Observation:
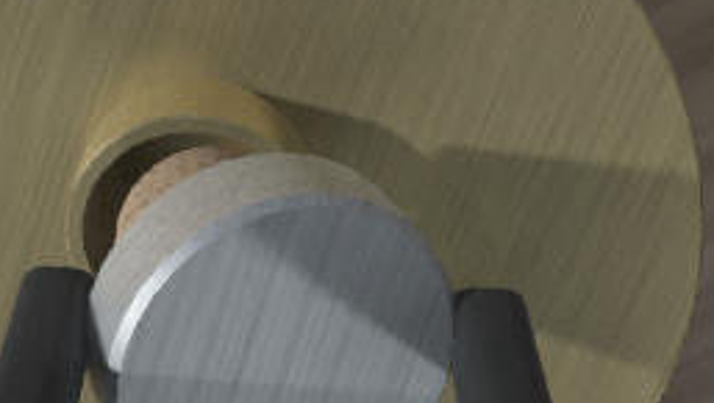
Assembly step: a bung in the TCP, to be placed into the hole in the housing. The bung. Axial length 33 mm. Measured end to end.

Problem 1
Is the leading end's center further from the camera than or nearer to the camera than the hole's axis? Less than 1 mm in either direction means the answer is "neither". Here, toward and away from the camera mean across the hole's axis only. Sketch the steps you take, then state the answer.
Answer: Leading end at [200, 227], hole at [191, 233]
Gap along the axis ≈ 8.3 mm
Pushed straight in, it lands at [204, 197]
Its miss has a component of 37.4 px nearer to the camera
Scale that way ≈ 7.08 px/mm
Offset = 37.4 / 7.08 = 5.3 mm
Answer: Nearer
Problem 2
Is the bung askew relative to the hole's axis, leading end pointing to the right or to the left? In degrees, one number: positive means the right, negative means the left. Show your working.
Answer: Leading end at [200, 227]
30 mm back along its center line: [282, 356]
If it were straight, that would be at [184, 360]
The difference has a component of 97.2 px to the right
At about 9.7 px/mm, that's 97.2 / 9.7 = 10.0 mm
Its tail end leans asin(10.0 / 30) = 19° that way, so its leading end points to the left
Answer: -19
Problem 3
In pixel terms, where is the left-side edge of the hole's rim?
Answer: [82, 220]
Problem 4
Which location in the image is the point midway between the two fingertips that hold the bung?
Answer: [272, 307]
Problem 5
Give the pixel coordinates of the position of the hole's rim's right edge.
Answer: [299, 247]
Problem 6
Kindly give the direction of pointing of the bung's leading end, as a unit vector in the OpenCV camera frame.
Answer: [-0.32, -0.26, 0.91]
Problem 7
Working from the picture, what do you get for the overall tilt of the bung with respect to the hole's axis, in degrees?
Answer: 20°
